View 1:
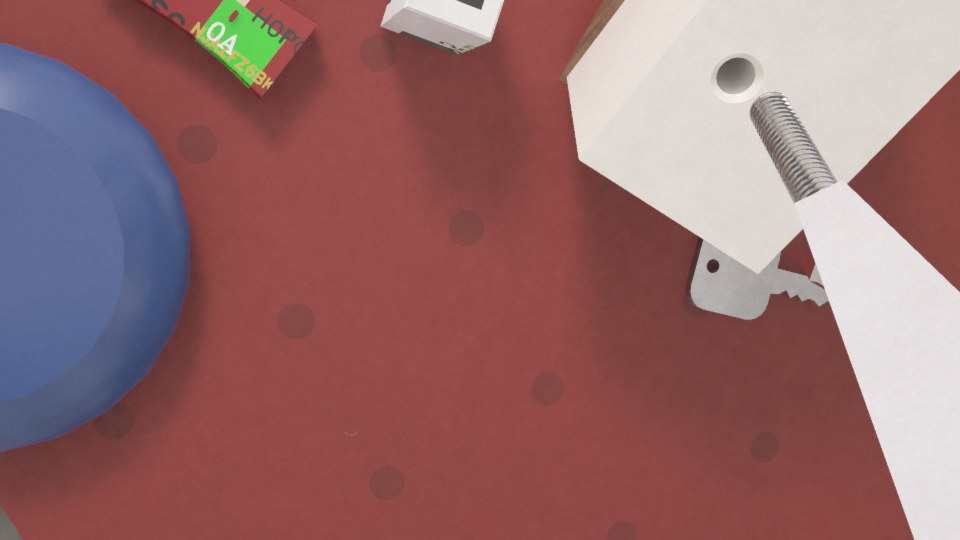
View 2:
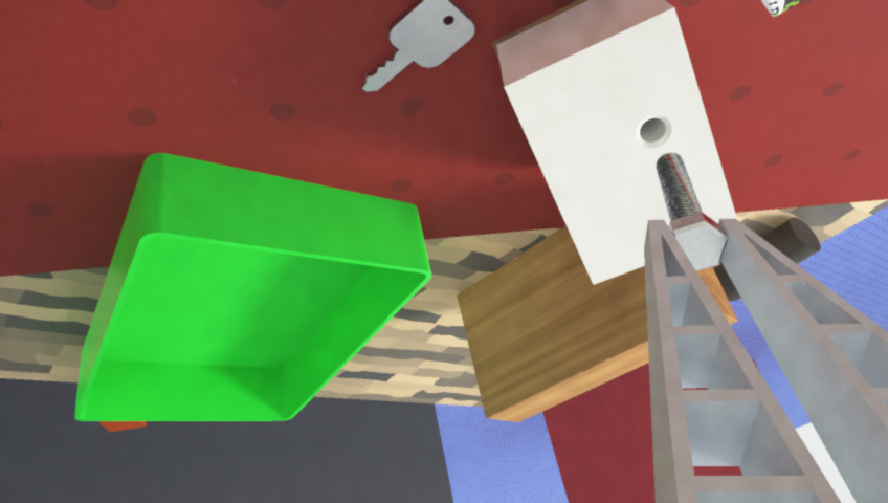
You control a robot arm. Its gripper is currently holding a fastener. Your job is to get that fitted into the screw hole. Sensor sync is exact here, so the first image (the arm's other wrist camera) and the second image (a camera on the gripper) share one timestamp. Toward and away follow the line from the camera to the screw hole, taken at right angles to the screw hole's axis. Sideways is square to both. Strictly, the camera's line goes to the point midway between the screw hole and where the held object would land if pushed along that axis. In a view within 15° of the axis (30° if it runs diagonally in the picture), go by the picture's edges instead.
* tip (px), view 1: (768, 108)
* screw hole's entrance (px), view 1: (737, 78)
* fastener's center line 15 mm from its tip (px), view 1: (791, 150)
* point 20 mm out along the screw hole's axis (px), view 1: (758, 115)
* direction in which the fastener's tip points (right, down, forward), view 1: [-0.04, -0.63, 0.78]
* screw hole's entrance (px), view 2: (653, 132)
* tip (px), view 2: (669, 164)
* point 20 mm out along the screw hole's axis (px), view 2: (671, 157)
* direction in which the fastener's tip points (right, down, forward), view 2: [0.16, -0.52, 0.84]
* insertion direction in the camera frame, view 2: [0.03, -0.52, 0.85]
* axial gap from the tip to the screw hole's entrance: 19 mm
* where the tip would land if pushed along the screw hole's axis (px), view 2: (652, 139)
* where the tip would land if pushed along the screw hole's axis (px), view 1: (747, 73)
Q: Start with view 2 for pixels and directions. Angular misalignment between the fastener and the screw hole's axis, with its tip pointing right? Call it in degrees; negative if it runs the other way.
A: 8
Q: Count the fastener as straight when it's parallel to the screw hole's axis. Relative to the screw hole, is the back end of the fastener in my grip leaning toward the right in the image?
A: No
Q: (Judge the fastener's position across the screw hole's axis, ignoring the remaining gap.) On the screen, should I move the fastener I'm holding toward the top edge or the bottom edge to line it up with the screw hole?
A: top
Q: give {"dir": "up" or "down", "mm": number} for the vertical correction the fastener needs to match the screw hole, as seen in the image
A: {"dir": "up", "mm": 2}
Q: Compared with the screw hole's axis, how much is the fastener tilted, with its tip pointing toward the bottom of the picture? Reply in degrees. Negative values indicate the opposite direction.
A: 0
